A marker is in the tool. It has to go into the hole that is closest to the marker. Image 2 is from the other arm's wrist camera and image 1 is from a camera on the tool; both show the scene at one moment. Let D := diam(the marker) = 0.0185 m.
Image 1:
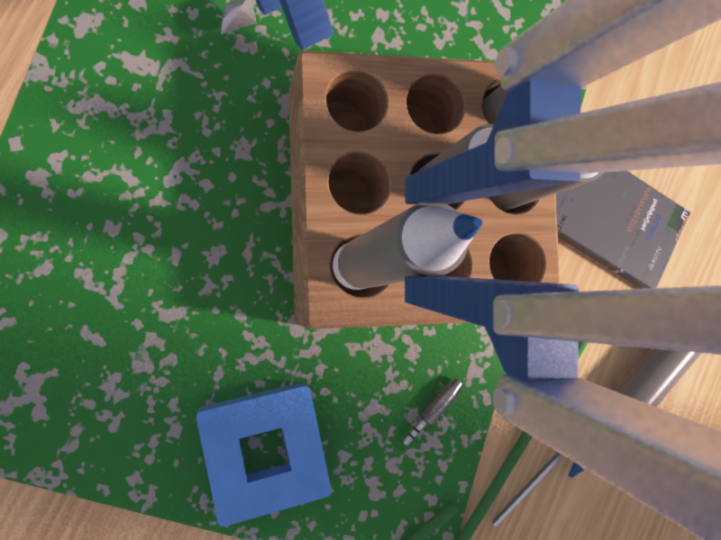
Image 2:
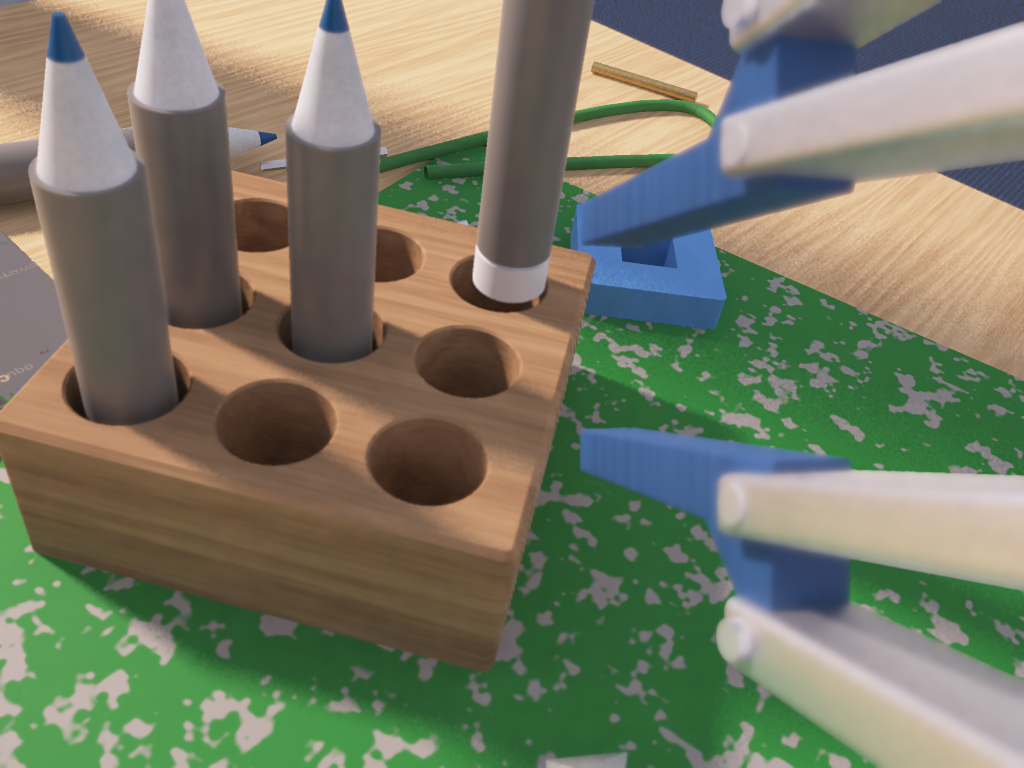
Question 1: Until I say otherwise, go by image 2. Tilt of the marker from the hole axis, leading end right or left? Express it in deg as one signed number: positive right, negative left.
1
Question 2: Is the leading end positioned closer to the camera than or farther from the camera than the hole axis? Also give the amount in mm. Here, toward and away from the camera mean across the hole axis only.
Closer, 0.4 mm
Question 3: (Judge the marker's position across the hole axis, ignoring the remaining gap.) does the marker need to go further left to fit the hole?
yes
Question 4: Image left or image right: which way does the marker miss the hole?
Image right
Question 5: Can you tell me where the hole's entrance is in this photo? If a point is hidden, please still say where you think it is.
(498, 281)
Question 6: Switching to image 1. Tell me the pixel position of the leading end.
(356, 265)
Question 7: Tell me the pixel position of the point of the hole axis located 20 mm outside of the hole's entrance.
(374, 262)
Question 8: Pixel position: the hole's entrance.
(362, 265)
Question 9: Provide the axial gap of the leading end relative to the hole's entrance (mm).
0.3 mm
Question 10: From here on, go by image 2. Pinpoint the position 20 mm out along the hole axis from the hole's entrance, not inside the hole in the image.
(509, 214)
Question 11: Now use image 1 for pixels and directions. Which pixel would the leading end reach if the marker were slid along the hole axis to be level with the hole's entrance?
(355, 265)
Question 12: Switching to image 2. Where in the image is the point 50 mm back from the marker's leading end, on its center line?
(534, 99)
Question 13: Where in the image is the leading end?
(508, 283)
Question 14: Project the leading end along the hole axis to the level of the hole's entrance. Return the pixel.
(508, 284)
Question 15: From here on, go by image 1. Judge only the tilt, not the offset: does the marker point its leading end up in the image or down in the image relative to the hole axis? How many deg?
Down, 1°
